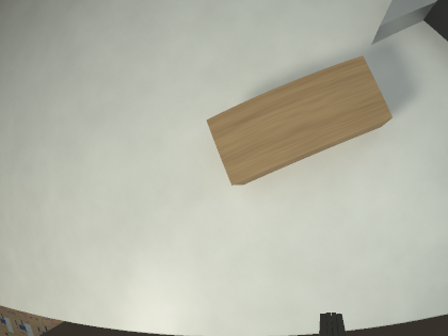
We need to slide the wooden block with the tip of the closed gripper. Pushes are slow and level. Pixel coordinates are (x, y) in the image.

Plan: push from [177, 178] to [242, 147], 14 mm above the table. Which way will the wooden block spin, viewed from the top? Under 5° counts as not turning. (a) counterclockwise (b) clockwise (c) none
c

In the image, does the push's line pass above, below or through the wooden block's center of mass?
Through it

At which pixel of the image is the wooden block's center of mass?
[299, 121]

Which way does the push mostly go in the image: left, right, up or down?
right
